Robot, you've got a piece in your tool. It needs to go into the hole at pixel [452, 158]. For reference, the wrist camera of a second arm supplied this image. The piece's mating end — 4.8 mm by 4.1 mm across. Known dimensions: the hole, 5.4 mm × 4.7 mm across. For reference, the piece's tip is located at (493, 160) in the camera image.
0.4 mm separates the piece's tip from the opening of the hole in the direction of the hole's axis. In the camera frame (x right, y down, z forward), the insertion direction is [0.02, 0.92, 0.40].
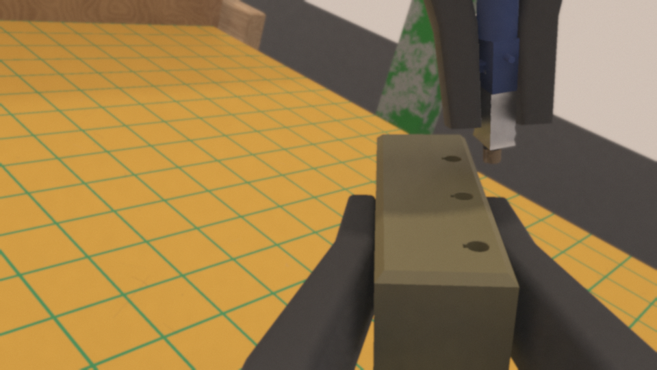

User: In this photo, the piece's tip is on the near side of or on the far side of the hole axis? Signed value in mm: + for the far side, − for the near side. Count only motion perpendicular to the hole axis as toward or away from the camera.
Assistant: -0.7
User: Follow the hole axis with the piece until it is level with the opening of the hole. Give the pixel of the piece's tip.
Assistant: (492, 162)
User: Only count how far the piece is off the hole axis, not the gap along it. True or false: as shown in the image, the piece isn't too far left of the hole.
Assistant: True
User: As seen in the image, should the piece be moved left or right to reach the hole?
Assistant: Left
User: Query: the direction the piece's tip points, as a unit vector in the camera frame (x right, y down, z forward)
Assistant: [0.10, 0.88, 0.47]
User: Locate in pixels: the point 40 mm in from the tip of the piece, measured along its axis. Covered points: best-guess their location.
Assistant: (497, 15)
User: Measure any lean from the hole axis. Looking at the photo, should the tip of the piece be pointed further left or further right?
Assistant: It should be pointed further left.
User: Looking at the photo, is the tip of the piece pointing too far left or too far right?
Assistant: It's pointing too far right.
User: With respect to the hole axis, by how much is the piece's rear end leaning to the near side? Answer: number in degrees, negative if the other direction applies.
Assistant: 5
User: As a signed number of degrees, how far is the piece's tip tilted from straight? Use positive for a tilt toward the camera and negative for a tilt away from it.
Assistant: -5°
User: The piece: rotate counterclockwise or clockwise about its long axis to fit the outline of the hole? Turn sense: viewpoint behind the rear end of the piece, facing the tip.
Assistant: Clockwise
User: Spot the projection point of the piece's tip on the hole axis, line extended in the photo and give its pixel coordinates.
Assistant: (452, 157)
